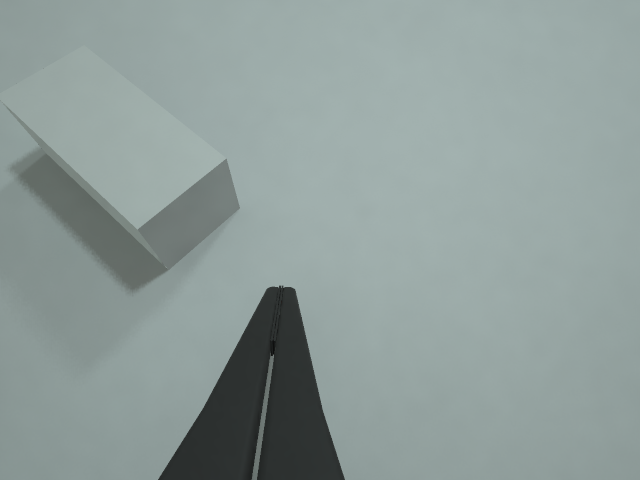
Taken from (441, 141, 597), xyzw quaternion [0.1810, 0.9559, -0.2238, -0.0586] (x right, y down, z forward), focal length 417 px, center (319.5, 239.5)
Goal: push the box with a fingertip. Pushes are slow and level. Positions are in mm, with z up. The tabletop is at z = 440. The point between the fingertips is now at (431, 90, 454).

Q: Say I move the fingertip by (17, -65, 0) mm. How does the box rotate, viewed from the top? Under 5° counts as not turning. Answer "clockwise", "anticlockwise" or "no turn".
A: anticlockwise

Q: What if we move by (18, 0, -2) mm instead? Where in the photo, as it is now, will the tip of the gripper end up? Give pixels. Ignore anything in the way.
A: (232, 311)

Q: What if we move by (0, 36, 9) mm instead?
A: (318, 385)

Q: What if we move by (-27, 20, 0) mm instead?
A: (373, 316)
